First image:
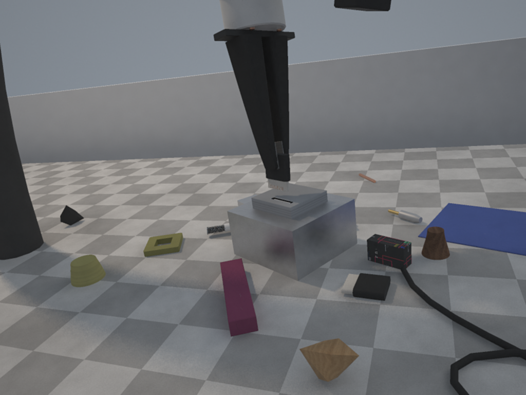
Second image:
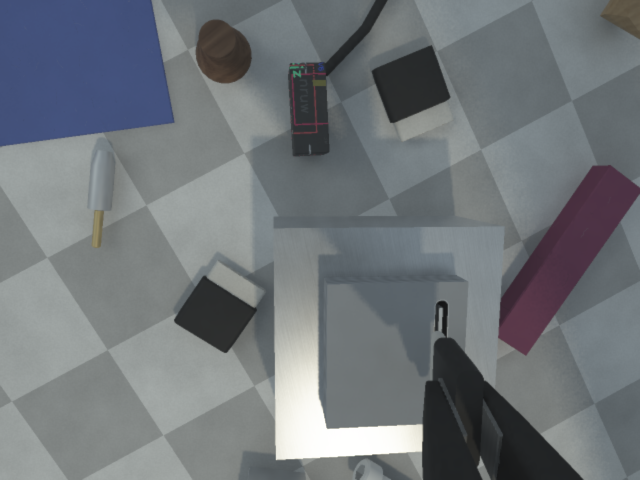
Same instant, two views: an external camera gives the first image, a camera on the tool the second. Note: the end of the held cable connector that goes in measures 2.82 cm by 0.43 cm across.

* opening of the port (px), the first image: x=281, y=200
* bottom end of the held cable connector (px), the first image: x=278, y=189
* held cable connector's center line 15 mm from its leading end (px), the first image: x=277, y=174
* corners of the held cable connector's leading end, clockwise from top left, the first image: x=267, y=187, x=270, y=186, x=289, y=190, x=286, y=191
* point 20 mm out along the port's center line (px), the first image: x=279, y=181
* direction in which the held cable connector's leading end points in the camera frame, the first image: [0.05, 0.96, 0.26]
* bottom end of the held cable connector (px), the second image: x=436, y=368
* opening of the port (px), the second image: x=440, y=337
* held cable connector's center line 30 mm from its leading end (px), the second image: x=461, y=410
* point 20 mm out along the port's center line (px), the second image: x=461, y=357
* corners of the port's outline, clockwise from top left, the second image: x=435, y=301, x=448, y=300, x=445, y=372, x=432, y=372
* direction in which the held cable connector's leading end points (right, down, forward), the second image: [0.00, -0.14, 0.99]
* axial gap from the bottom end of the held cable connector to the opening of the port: 9 mm
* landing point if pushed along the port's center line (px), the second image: x=427, y=358
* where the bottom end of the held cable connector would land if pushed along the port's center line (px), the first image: x=279, y=197
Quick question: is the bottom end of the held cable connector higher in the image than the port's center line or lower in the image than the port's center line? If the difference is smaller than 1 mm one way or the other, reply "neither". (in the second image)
lower
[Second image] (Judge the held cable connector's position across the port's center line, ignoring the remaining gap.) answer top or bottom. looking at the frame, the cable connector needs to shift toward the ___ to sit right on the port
top
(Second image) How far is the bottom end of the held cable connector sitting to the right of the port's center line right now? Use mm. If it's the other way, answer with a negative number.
-5
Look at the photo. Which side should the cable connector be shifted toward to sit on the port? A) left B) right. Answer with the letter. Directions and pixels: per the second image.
B
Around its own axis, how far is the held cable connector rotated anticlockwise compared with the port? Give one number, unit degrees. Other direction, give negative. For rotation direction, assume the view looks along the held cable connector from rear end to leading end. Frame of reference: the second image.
0
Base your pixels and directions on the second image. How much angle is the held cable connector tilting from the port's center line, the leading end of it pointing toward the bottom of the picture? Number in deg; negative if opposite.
0
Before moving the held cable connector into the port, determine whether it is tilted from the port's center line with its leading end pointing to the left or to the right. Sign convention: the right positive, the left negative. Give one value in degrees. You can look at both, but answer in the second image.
6
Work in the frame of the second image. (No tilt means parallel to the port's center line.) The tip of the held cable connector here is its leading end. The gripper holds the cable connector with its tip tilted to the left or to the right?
The tip is tilted to the right.
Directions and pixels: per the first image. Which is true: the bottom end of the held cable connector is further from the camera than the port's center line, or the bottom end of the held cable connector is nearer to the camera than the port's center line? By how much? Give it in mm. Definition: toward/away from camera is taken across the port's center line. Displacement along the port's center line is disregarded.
further, 9 mm
